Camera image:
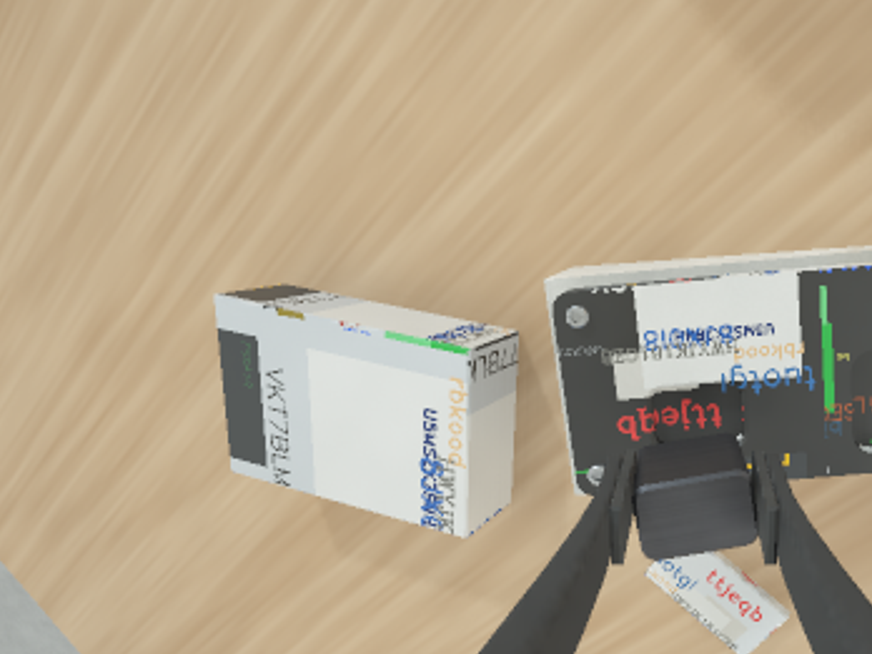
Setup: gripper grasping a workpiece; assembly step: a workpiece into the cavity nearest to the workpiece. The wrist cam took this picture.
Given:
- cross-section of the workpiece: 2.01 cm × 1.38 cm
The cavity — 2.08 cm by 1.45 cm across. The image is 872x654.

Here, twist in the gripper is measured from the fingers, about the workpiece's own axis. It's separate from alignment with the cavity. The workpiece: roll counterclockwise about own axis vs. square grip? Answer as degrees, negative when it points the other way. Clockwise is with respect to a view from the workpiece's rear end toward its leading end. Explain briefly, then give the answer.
Across its leading end, its midline runs from (643, 479) to (738, 463)
Square in the fingers, that would run from (642, 472) to (738, 470)
So it's rolled about 9° counterclockwise
Answer: 9
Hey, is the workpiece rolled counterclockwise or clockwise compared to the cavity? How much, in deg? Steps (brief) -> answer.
Across its leading end, its midline runs from (643, 479) to (738, 463)
Matched to the cavity, that would run from (643, 476) to (738, 466)
So it's rolled about 4° counterclockwise
Answer: counterclockwise, 4°
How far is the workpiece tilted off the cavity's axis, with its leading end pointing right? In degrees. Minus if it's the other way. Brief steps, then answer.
Leading end at (690, 471)
20 mm back along its center line: (696, 517)
If it were straight, that would be at (690, 518)
The difference has a component of 6.4 px right
At about 6.09 px/mm, that's 6.4 / 6.09 = 1.1 mm
Its rear end leans asin(1.1 / 20) = 3° that way, so its leading end points left
Answer: -3
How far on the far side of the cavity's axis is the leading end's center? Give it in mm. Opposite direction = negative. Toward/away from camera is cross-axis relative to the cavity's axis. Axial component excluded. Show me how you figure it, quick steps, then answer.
Leading end at (690, 471), cavity at (698, 417)
Gap along the axis ≈ 24.7 mm
Pushed straight in, it lands at (691, 430)
Its miss has a component of 12.8 px to the far side
Scale that way ≈ 4.12 px/mm
Offset = 12.8 / 4.12 = 3.1 mm
Answer: 3.1
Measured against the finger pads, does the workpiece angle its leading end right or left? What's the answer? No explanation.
left
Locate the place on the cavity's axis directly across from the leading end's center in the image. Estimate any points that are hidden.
(699, 456)
